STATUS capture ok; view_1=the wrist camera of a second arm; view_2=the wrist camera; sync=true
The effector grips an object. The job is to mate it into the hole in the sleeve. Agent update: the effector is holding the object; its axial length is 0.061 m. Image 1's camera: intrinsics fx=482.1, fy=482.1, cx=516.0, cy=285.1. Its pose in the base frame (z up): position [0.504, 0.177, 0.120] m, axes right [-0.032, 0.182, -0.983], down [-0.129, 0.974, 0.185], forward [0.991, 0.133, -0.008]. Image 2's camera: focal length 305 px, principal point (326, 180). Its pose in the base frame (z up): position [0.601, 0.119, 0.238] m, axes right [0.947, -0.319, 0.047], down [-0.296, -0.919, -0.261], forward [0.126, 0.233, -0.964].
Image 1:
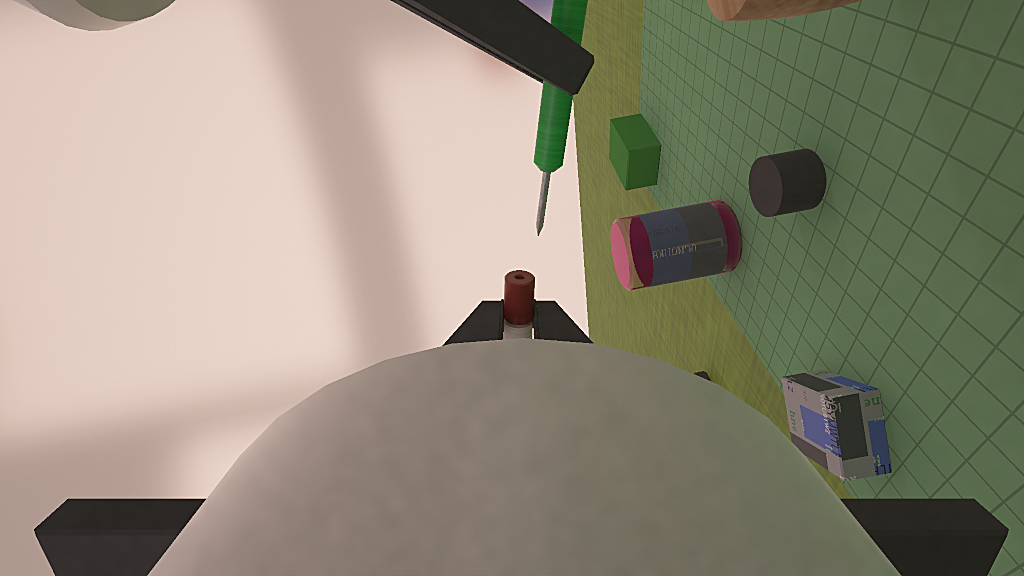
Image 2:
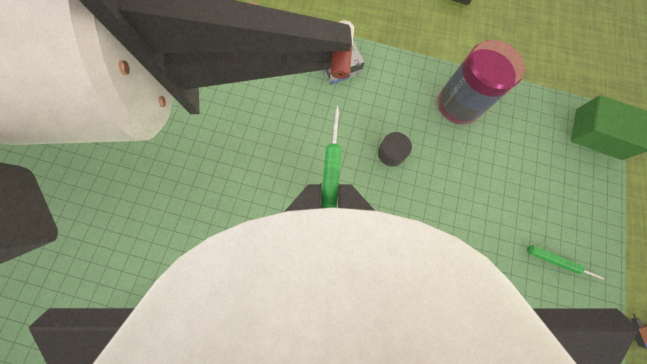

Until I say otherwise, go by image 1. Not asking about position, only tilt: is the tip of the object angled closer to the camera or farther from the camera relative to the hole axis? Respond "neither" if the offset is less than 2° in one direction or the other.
neither
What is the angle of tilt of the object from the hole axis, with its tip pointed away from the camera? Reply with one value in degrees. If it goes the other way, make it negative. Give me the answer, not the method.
-1
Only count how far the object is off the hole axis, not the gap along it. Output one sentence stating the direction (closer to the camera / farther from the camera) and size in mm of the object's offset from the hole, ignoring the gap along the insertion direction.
The object is 0.8 mm farther from the camera.
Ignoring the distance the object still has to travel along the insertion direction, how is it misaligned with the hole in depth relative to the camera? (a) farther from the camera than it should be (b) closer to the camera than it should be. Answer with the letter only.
a
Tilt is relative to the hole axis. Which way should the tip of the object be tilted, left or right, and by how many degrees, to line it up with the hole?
Right, 5 degrees
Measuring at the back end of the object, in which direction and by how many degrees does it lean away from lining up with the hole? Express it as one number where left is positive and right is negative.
-5°
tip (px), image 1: (538, 235)
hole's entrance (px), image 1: (519, 276)
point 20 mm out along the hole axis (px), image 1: (521, 209)
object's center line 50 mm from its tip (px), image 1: (566, 26)
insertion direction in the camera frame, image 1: [-0.02, 0.86, 0.51]
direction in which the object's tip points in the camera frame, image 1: [-0.10, 0.87, 0.49]
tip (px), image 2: (337, 105)
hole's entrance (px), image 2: (340, 75)
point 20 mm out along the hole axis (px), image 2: (336, 118)
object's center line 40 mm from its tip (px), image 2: (329, 191)
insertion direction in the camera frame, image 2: [0.09, -0.99, 0.09]
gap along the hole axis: 12.4 mm
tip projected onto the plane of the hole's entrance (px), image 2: (339, 79)
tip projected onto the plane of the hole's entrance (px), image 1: (536, 276)
